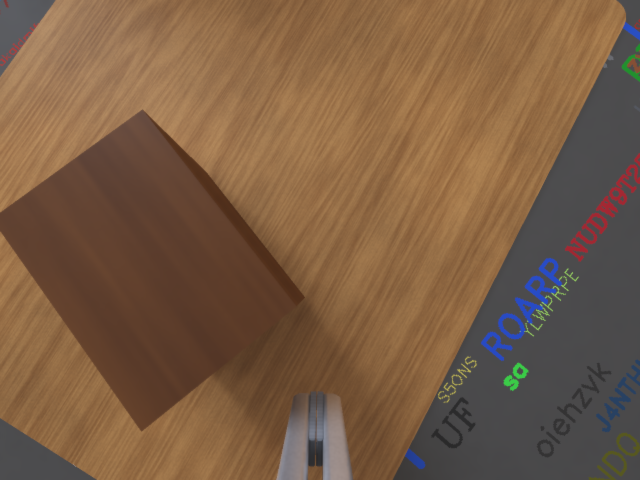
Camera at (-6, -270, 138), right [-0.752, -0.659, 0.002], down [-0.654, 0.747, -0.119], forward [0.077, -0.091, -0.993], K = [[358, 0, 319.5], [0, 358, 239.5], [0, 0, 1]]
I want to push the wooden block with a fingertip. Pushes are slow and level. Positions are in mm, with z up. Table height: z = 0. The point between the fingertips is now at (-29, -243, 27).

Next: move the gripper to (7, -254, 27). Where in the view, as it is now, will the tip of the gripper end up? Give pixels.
(250, 294)

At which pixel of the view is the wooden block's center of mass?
(182, 266)

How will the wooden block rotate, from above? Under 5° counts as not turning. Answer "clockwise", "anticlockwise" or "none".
anticlockwise

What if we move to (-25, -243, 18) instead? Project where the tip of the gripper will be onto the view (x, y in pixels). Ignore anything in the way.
(305, 384)

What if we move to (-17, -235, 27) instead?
(266, 396)
